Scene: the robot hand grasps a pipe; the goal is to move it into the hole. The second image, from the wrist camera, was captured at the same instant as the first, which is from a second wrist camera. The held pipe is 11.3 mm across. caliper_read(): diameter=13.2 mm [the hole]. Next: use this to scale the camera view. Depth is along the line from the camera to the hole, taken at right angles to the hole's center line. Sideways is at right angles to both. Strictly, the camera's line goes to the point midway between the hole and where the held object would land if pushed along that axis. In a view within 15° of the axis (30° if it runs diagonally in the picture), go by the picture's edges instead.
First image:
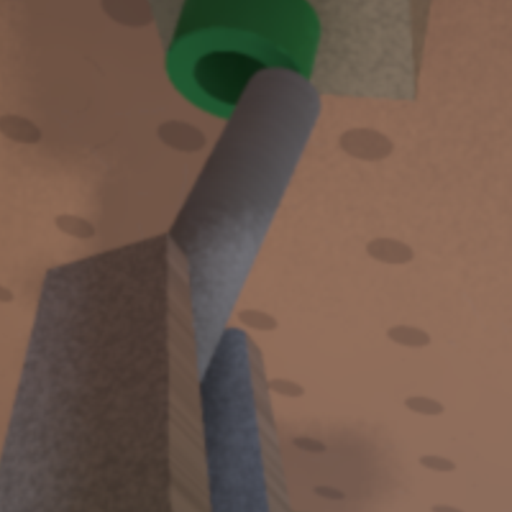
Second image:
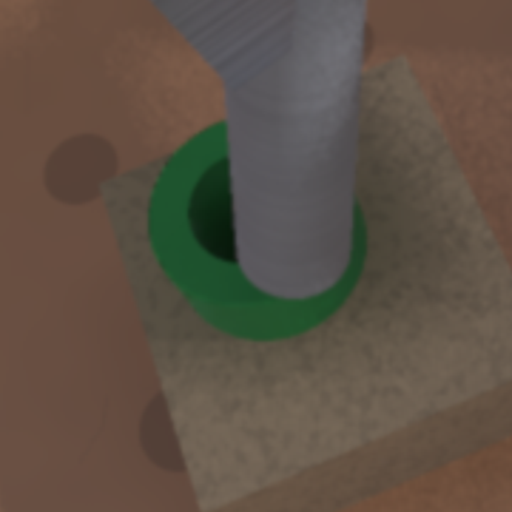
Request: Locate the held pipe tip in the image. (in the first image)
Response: [283, 99]

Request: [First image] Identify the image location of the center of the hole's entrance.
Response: [234, 79]

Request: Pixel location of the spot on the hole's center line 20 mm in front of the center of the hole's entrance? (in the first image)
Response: [204, 185]

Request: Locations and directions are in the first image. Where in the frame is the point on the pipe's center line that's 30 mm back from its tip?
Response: [214, 241]

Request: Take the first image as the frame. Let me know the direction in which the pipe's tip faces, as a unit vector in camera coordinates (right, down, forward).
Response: [0.37, -0.60, 0.71]

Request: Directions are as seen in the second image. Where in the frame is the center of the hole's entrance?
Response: [247, 205]

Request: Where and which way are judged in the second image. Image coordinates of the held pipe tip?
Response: [293, 247]

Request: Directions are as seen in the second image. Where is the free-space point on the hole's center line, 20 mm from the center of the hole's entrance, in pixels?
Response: [199, 121]

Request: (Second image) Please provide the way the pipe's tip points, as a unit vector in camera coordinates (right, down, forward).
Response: [-0.01, 0.61, 0.79]

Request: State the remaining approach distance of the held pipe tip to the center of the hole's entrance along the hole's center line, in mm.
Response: 6 mm

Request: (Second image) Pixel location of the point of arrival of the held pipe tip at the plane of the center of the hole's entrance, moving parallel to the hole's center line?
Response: [304, 267]

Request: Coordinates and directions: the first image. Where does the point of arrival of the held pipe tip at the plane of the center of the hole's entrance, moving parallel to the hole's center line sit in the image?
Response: [291, 69]

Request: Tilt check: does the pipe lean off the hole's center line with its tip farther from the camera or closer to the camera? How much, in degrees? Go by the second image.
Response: Closer, 3°

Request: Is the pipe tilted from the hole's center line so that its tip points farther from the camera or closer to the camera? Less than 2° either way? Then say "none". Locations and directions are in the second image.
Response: Closer

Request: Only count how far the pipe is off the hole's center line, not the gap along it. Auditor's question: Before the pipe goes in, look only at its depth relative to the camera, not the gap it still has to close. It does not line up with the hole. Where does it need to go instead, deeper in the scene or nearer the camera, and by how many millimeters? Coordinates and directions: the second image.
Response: Deeper in the scene, 9 mm

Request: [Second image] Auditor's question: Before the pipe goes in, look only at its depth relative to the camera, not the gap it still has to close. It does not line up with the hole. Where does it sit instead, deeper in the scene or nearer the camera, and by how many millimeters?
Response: Nearer the camera, 9 mm

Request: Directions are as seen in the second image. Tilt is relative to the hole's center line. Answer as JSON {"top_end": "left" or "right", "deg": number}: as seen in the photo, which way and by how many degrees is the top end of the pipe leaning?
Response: {"top_end": "right", "deg": 13}

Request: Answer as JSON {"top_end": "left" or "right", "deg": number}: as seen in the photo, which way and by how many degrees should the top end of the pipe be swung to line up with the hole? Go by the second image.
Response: {"top_end": "left", "deg": 13}
